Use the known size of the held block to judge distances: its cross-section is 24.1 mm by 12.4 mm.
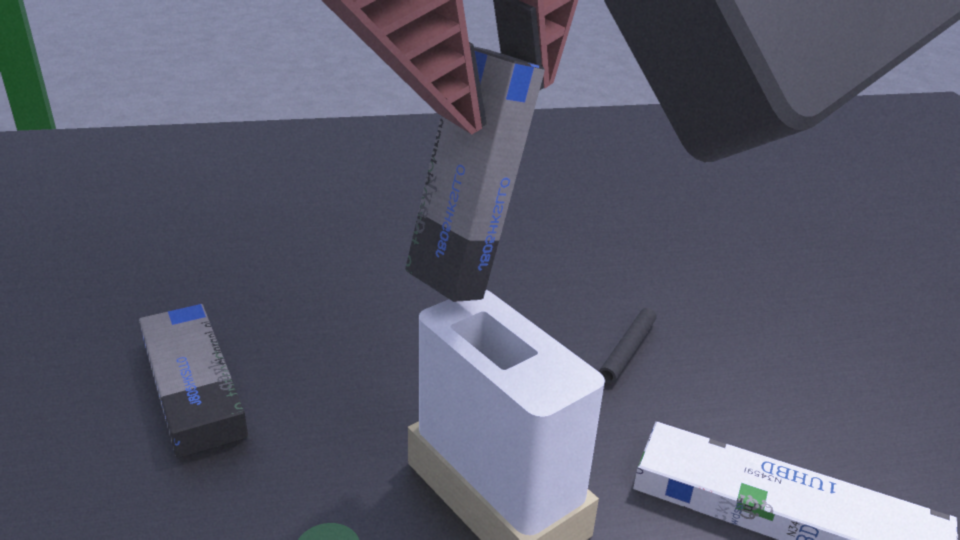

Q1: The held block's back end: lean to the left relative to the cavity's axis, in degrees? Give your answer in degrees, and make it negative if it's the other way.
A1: -12

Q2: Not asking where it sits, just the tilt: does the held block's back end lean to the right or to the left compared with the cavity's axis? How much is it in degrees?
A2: Right, 12°

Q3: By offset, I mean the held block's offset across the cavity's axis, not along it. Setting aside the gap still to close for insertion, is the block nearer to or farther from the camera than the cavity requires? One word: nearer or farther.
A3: farther

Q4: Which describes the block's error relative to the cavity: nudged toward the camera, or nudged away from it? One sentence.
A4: It's nudged away from the camera.

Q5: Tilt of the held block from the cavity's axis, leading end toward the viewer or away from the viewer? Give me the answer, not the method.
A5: Toward
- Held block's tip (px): (443, 285)
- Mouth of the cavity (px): (493, 339)
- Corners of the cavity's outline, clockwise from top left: (448, 325), (484, 310), (540, 353), (503, 371)
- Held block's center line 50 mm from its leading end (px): (484, 121)
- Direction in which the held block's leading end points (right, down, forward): [-0.24, 0.92, 0.29]
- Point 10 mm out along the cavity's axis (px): (495, 310)
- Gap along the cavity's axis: 5.9 mm
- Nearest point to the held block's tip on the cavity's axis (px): (494, 322)
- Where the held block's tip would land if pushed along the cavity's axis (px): (443, 301)
